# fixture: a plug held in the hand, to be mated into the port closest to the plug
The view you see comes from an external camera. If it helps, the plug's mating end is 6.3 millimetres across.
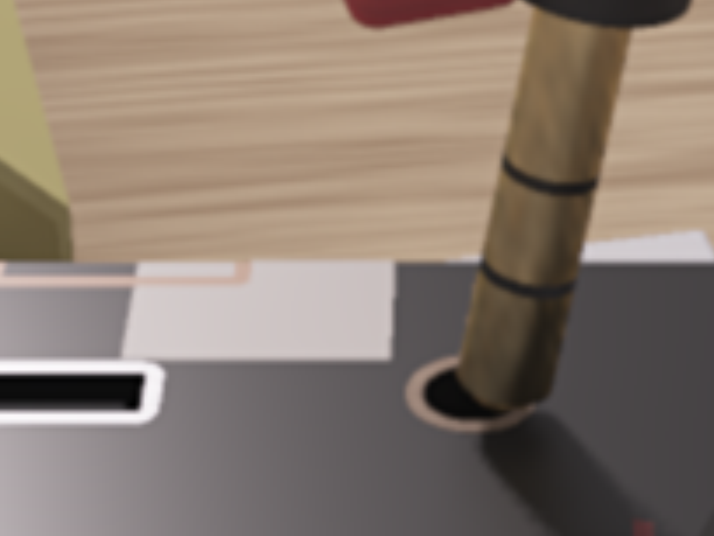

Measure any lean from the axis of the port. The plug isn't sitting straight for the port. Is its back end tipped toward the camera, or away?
Away
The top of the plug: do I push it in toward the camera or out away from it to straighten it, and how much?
In toward the camera, 2 degrees
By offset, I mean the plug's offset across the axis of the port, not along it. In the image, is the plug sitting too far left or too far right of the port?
Right
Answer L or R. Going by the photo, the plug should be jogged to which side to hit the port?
L
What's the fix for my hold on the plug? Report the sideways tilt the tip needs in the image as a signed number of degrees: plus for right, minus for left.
11°
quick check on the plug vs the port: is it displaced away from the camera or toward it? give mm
toward the camera, 2.1 mm
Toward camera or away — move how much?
2.1 mm away from the camera.
